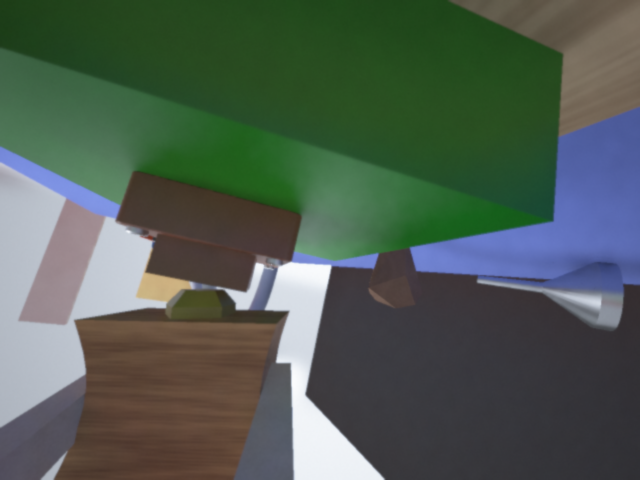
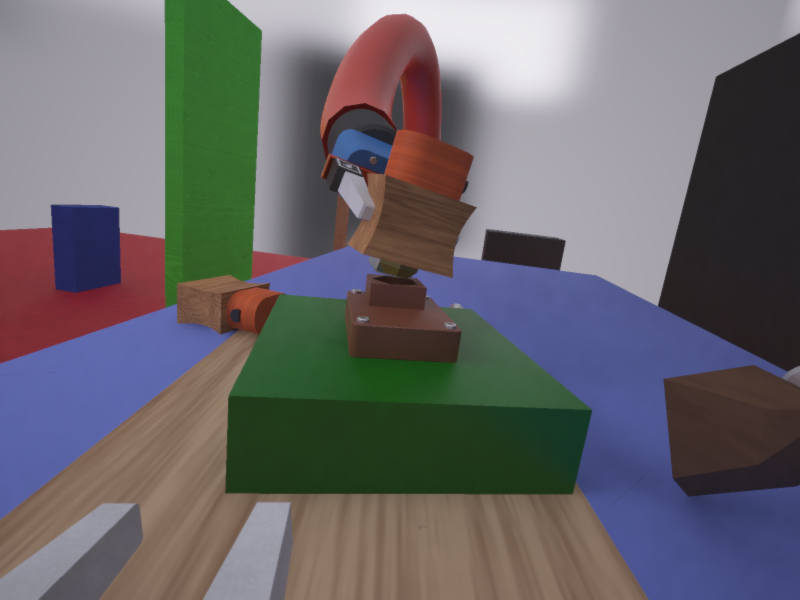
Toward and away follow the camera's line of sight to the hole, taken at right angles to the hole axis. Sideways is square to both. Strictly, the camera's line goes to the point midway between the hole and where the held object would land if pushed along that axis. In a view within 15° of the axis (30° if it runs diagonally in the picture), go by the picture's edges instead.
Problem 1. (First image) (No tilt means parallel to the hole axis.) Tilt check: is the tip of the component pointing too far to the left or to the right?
left
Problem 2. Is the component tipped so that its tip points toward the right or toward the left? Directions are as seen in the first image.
Its tip points toward the left.
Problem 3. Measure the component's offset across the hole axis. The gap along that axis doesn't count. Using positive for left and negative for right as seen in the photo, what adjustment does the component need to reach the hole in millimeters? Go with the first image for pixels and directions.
-0.6 mm
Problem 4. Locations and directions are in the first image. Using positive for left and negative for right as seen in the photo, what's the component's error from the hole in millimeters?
+0.6 mm
